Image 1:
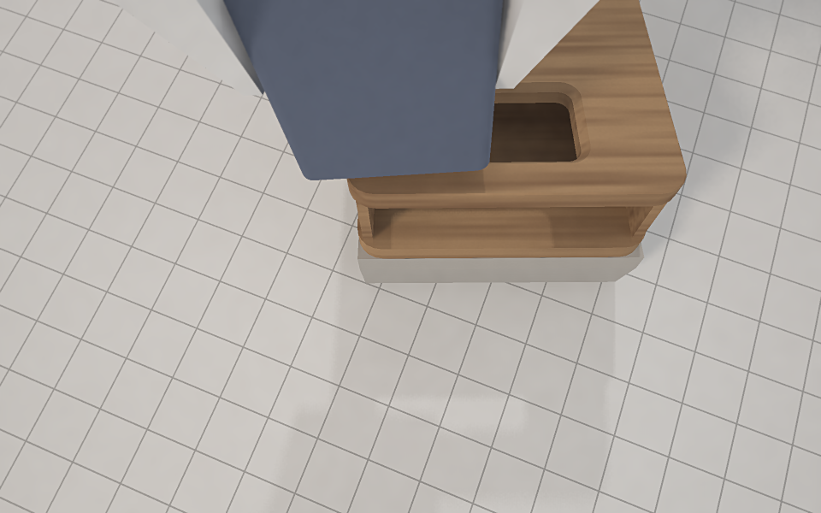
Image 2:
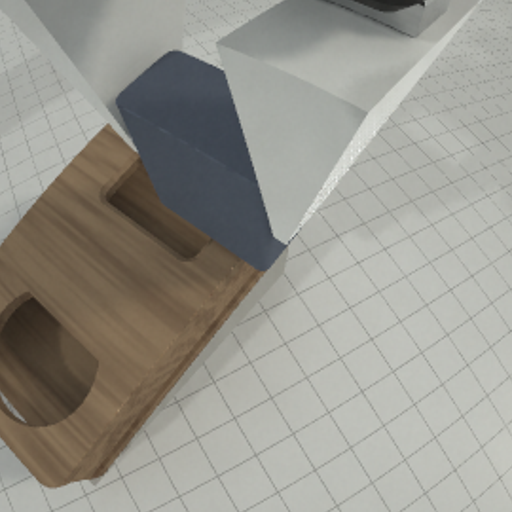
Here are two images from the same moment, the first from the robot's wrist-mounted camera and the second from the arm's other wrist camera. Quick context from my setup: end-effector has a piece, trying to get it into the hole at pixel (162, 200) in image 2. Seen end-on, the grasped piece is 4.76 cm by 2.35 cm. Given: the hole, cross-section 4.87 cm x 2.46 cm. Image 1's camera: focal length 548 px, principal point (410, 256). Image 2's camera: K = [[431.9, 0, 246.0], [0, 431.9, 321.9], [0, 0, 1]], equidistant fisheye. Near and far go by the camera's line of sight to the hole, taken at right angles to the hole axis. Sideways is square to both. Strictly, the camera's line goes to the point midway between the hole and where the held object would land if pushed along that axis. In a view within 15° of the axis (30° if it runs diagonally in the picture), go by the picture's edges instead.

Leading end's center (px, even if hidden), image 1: (394, 138)
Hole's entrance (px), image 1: (489, 121)
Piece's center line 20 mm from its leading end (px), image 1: (385, 83)
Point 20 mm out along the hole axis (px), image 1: (498, 65)
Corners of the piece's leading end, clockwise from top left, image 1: (308, 110), (482, 98), (488, 169), (303, 180)
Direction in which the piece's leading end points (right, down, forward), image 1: [0.08, 0.43, 0.90]
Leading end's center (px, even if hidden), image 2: (229, 210)
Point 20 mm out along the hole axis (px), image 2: (146, 172)
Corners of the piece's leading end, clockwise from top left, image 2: (198, 156), (303, 223), (264, 273), (158, 200)
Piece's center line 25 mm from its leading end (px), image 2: (223, 172)
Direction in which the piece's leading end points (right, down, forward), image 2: [0.04, 0.21, 0.98]
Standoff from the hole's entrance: 0.46 cm
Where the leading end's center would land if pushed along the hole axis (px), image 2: (231, 216)
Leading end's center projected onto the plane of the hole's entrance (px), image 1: (395, 149)

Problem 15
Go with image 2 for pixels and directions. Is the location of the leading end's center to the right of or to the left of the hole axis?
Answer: Right

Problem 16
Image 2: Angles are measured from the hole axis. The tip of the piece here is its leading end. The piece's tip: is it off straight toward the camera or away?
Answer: Away, by 2.3°.

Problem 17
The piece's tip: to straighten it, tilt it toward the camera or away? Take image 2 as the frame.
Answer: Toward, by 2.3°.

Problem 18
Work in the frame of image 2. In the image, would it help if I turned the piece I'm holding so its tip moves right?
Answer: Yes

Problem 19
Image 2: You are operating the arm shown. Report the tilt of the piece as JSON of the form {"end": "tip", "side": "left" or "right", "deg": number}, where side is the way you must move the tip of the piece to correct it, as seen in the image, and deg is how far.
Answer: {"end": "tip", "side": "right", "deg": 3.3}

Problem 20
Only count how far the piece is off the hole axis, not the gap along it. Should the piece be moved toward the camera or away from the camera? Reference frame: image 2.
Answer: away from the camera
